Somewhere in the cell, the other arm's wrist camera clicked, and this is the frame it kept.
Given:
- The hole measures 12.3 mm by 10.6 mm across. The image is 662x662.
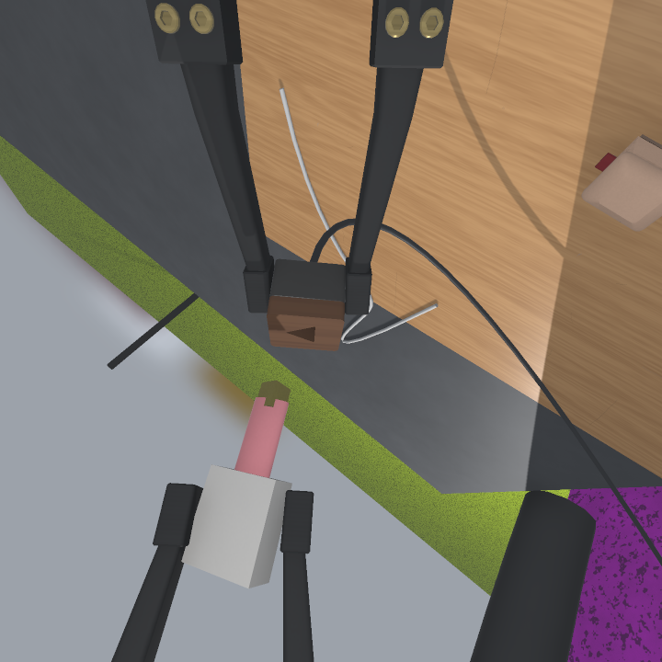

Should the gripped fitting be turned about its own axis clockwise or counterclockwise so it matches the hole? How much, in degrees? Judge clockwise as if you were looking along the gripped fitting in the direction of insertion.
clockwise, 24.9 degrees
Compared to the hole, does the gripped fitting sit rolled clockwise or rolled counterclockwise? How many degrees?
counterclockwise, 24.9 degrees
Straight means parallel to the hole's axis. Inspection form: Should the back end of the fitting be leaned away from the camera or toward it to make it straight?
The back end should be leaned 7.2° toward the camera.
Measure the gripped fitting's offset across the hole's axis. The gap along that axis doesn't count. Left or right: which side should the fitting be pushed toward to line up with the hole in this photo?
right
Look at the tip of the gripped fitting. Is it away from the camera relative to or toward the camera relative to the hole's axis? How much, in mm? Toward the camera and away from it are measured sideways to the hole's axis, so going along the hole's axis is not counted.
away, 14 mm
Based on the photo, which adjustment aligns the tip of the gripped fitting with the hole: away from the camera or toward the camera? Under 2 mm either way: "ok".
toward
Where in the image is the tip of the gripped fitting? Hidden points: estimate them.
(276, 384)
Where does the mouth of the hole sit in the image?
(305, 334)
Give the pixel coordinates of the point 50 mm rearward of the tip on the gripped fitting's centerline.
(235, 531)
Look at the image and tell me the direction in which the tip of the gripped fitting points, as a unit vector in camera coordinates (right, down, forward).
[0.21, -0.90, 0.38]
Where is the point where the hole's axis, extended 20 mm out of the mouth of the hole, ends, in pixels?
(300, 385)
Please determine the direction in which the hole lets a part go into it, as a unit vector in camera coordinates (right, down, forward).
[0.05, -0.87, 0.49]
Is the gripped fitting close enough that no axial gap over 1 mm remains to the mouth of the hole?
no
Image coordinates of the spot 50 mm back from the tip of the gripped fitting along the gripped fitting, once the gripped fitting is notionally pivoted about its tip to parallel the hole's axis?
(256, 536)
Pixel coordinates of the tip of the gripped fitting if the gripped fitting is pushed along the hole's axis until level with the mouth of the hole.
(281, 347)
